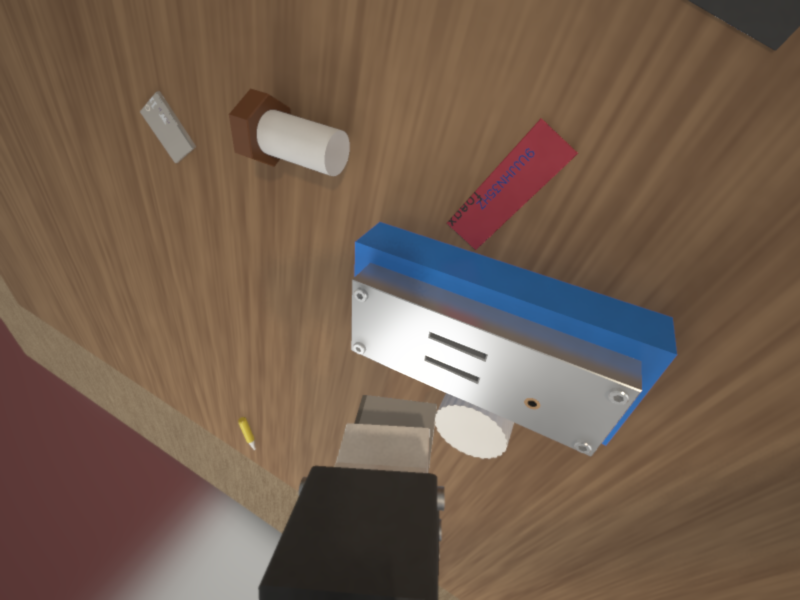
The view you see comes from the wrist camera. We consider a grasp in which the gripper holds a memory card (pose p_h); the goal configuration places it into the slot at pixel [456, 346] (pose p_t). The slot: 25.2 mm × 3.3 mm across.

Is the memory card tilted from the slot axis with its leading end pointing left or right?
left
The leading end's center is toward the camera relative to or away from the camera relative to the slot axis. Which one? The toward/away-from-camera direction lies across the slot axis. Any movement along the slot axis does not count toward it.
toward
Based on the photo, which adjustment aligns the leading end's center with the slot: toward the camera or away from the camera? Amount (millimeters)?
away, 11.5 mm
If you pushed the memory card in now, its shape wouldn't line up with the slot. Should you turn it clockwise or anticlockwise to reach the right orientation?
Turn it clockwise.
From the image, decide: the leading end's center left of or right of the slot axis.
left
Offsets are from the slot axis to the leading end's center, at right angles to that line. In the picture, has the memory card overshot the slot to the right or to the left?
It has overshot to the left.
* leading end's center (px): (399, 400)
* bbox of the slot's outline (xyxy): [429, 332, 486, 360]
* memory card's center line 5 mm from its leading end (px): (396, 414)
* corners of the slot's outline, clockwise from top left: (430, 332), (486, 355), (484, 360), (429, 337)
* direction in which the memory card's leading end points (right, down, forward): [0.17, -0.66, 0.74]
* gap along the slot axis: 45.4 mm
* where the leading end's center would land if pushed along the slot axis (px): (449, 318)
